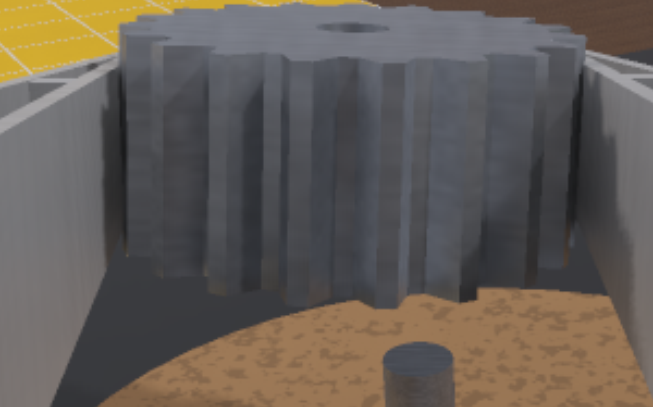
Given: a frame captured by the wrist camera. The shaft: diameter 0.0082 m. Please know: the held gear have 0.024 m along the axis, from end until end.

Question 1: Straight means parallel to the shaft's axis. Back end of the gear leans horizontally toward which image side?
Right

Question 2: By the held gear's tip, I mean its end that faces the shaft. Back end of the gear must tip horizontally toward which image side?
Left

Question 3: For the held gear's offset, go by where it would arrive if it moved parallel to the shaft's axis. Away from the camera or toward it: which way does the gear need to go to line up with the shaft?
toward

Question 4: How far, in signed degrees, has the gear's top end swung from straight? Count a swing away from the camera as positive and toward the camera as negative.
+7°

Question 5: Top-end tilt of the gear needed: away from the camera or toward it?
The top end needs tilting 7° toward the camera.

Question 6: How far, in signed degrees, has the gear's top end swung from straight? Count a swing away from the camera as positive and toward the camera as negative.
+7°

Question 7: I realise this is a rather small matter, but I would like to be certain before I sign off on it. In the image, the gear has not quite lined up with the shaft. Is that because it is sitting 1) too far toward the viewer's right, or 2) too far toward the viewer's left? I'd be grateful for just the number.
2

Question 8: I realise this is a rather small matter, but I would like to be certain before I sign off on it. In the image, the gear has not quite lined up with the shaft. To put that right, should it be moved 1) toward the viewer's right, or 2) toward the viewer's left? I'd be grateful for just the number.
1

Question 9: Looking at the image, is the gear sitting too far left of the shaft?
Yes
